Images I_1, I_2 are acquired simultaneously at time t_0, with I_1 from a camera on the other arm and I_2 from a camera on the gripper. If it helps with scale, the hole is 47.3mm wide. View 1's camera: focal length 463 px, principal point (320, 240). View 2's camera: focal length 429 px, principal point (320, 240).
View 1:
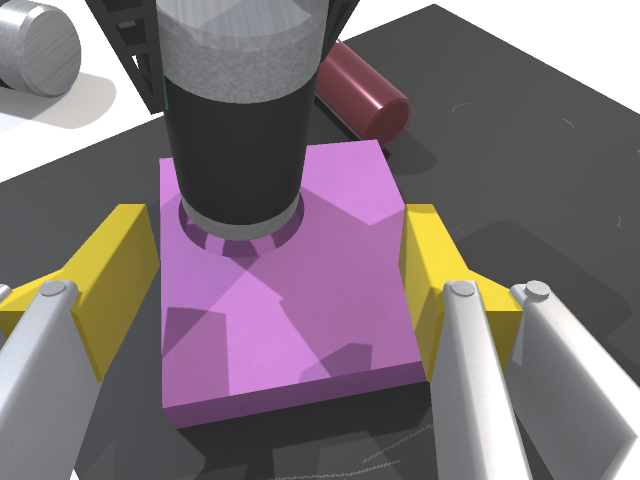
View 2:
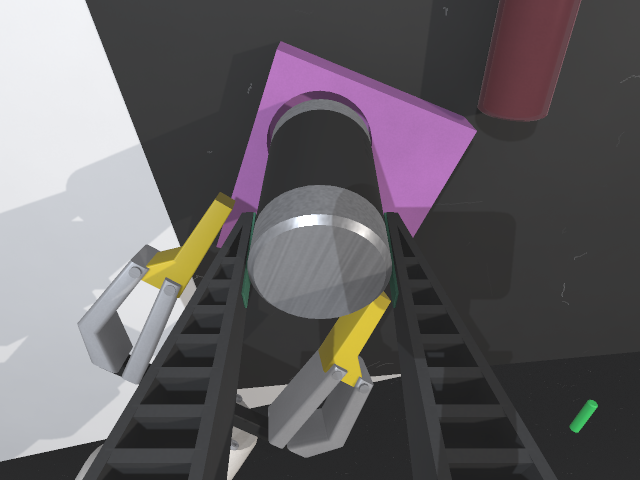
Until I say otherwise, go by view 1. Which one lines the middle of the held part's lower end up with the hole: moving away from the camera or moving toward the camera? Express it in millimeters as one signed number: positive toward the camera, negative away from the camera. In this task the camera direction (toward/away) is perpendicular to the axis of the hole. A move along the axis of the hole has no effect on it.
1.9
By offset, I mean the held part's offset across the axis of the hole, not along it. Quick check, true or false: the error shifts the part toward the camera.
False
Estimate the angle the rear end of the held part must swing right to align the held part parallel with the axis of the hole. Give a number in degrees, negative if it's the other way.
-2
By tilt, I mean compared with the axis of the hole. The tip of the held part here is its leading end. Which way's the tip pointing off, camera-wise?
Away from the camera.
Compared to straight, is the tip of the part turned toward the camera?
No
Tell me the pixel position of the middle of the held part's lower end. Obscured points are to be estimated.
(241, 194)
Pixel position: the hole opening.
(242, 206)
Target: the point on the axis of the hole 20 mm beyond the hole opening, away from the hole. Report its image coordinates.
(238, 168)
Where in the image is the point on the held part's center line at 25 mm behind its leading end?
(240, 148)
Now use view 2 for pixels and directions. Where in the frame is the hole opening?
(319, 144)
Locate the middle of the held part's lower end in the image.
(320, 145)
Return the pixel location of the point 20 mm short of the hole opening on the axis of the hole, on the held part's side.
(319, 162)
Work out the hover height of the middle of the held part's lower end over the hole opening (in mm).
5.0
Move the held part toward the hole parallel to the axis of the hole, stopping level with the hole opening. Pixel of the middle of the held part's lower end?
(320, 140)
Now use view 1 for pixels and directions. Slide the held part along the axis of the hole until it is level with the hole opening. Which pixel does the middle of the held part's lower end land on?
(241, 203)
